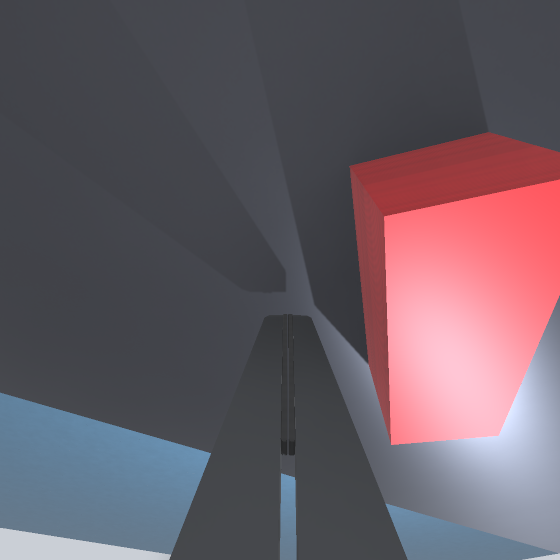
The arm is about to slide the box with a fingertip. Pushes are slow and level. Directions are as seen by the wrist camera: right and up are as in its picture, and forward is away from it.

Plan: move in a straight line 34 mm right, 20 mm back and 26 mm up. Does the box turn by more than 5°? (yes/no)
yes

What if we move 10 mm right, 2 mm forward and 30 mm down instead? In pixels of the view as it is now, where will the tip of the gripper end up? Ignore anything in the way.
[318, 410]

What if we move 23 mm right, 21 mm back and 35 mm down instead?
[379, 470]
